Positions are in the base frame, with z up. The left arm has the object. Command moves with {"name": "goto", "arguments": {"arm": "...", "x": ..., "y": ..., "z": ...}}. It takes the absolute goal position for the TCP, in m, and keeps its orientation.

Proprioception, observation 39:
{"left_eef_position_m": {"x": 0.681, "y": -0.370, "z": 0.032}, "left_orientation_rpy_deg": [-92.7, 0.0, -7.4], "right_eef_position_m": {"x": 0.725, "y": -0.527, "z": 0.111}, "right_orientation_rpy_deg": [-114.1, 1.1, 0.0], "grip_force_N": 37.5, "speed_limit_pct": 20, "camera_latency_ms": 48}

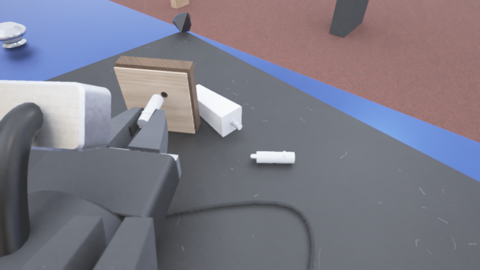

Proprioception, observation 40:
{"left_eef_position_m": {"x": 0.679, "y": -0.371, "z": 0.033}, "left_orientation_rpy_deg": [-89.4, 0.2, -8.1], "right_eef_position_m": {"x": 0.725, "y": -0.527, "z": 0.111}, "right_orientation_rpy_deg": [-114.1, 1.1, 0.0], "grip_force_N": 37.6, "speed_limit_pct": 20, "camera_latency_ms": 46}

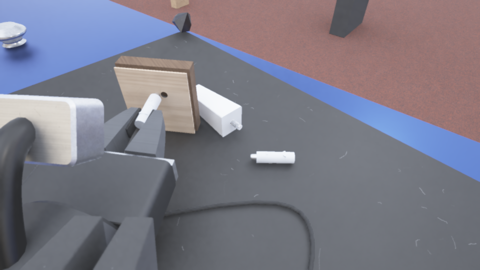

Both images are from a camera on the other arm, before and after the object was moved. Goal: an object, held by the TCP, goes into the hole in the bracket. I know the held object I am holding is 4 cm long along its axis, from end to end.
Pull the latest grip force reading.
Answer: 37.6 N
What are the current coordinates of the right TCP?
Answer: {"x": 0.725, "y": -0.527, "z": 0.111}
